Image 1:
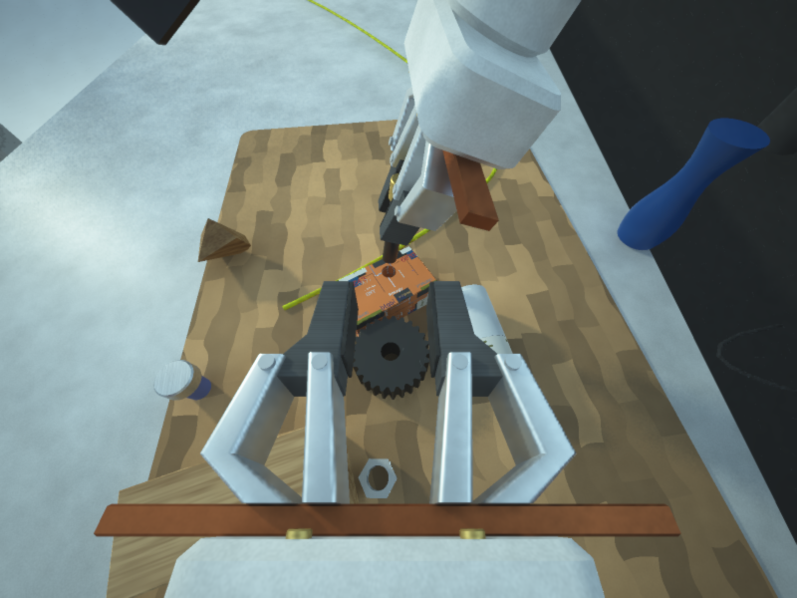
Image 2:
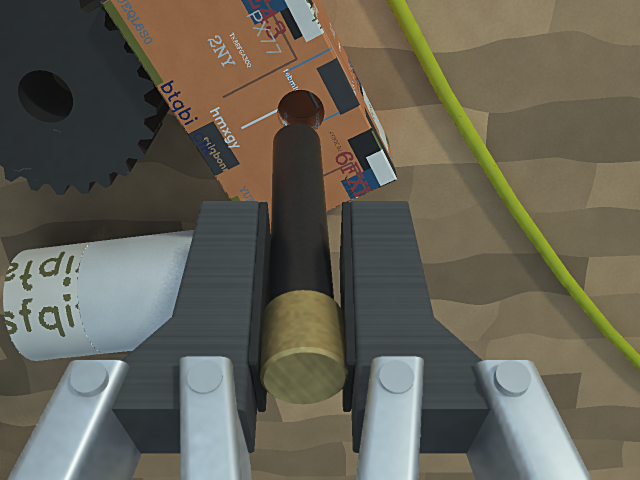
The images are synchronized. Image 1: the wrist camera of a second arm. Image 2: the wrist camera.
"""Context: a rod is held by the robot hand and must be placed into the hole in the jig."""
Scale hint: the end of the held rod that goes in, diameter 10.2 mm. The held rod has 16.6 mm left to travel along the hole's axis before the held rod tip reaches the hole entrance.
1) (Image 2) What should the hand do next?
Tilt the rod's rear end 3.4° to the left and 8.4° toward the viewer, pivoting on its leading end. Move the rod 1.1 mm toward the viewer. Then slide it straight in.
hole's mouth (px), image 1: (388, 271)
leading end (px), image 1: (389, 258)
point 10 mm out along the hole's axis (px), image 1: (388, 263)
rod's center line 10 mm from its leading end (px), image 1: (391, 248)
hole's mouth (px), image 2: (300, 112)
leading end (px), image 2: (296, 144)
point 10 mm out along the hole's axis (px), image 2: (299, 128)
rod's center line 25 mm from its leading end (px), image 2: (299, 215)
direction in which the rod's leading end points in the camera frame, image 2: [-0.04, -0.64, 0.77]
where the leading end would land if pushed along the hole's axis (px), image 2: (298, 116)
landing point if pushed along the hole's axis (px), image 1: (390, 271)
